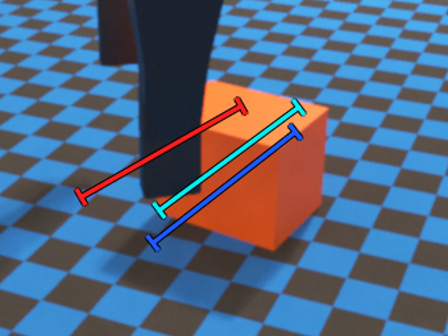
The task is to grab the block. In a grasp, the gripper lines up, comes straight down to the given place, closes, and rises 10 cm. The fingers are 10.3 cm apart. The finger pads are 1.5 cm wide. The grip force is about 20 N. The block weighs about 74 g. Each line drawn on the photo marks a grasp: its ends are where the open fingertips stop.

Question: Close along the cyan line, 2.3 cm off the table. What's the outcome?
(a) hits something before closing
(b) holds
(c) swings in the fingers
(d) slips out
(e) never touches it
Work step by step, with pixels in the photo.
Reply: Open fingertips: (159, 210) and (298, 107)
Way in: clear.
The fingers overlap it by 1.8 cm from their tips.
Width at the pads: 3.9 cm
Once gripped, the pads press on it head-on.
Weight: about 74 g
Center of mass: (240, 161), 0.2 cm horizontally from the middle of where it's gripped
The pads can hold that.
Answer: b
